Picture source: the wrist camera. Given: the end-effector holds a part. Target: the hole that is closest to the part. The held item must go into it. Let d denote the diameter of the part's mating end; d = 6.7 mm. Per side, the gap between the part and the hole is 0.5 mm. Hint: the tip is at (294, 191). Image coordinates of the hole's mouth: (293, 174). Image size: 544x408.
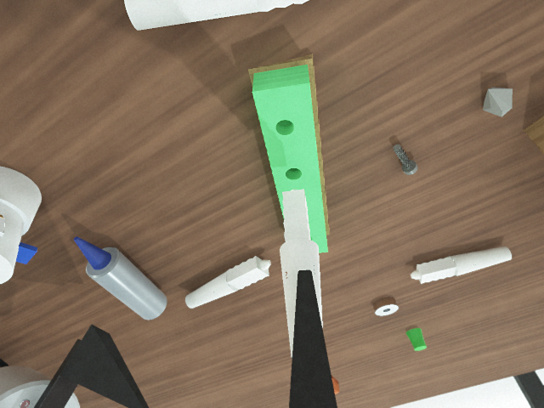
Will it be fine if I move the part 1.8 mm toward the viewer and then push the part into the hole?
Yes. It's already straight, so go ahead.
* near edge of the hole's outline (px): (293, 168)
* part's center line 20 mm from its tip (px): (297, 225)
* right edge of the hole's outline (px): (301, 173)
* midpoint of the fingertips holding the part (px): (305, 281)
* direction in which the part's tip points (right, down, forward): [-0.01, -0.75, 0.66]
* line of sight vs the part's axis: 47 deg
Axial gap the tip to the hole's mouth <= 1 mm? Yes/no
no
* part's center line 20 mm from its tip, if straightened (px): (295, 226)
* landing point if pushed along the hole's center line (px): (293, 176)
